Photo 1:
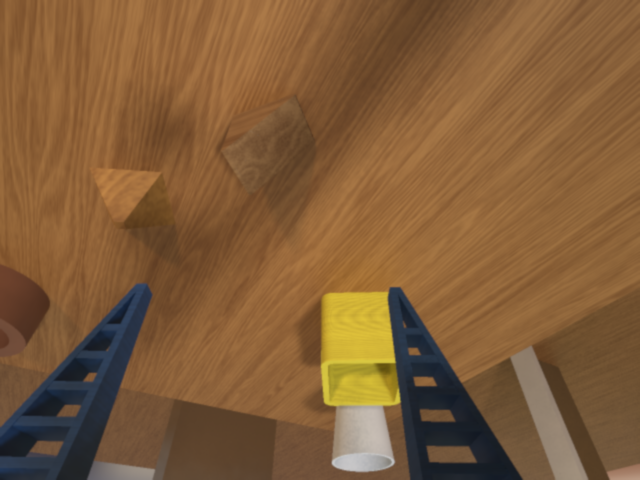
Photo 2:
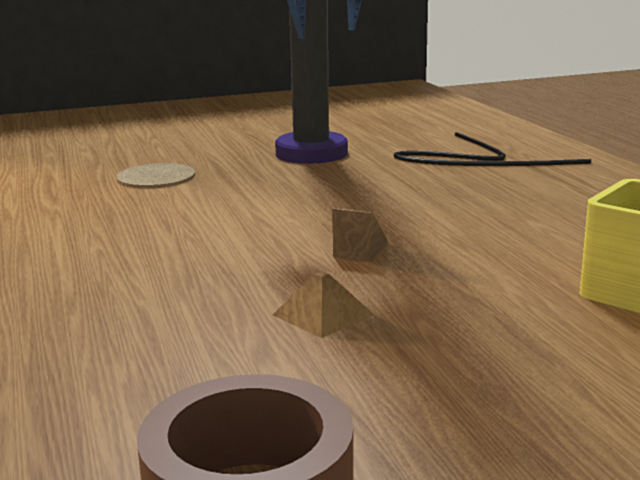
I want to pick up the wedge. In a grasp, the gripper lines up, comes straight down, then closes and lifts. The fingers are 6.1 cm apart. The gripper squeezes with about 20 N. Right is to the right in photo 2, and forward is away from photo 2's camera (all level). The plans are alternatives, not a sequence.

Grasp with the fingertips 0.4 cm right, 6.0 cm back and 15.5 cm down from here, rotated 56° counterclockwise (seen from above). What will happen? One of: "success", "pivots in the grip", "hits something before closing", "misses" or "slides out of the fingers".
slides out of the fingers

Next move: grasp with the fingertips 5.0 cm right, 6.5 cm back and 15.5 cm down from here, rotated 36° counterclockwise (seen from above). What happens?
The fingers miss it, and close on air.
